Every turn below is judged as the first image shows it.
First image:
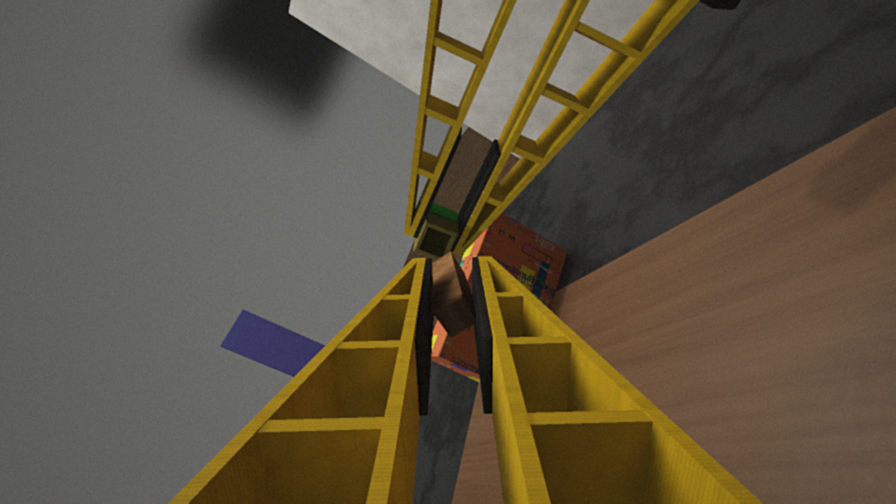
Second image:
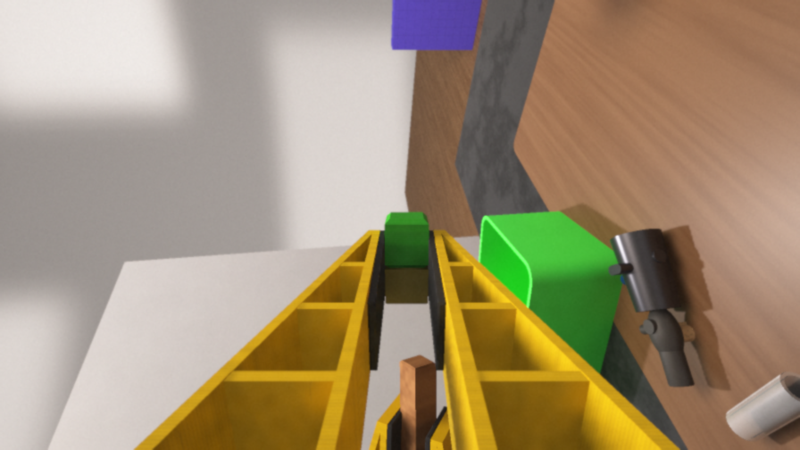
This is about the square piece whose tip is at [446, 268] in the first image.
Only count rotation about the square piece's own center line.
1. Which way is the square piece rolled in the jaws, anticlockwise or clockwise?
anticlockwise
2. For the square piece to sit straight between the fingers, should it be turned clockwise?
yes
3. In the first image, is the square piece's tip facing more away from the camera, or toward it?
away
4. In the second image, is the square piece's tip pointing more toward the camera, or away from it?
toward
